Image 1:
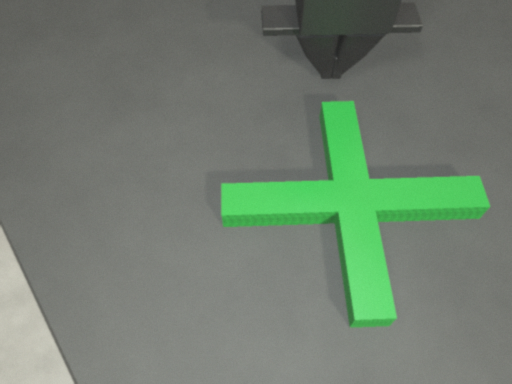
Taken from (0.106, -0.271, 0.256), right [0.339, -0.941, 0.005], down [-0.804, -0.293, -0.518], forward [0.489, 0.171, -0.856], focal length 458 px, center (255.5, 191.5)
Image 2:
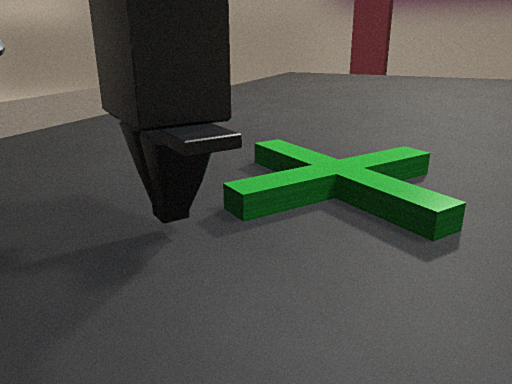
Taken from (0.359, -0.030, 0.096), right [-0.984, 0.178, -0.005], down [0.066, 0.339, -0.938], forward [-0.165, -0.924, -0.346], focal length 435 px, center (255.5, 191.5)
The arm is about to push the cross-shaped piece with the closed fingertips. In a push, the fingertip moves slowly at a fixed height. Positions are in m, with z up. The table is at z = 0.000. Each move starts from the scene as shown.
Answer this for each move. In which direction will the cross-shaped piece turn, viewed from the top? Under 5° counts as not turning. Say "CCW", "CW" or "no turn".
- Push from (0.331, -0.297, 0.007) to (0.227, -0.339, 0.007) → CW
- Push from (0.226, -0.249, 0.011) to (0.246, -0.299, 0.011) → CCW
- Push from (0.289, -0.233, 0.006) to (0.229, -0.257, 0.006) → CCW
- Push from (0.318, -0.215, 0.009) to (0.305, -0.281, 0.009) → CW
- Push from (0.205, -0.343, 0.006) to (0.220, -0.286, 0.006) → CW
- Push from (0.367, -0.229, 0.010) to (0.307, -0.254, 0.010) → no turn
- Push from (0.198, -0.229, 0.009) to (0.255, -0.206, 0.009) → CW
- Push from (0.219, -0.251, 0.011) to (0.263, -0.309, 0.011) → CCW
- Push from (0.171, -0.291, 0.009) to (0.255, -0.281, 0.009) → CCW
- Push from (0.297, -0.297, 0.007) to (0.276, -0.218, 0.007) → CCW
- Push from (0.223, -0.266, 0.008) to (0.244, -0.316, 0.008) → CCW
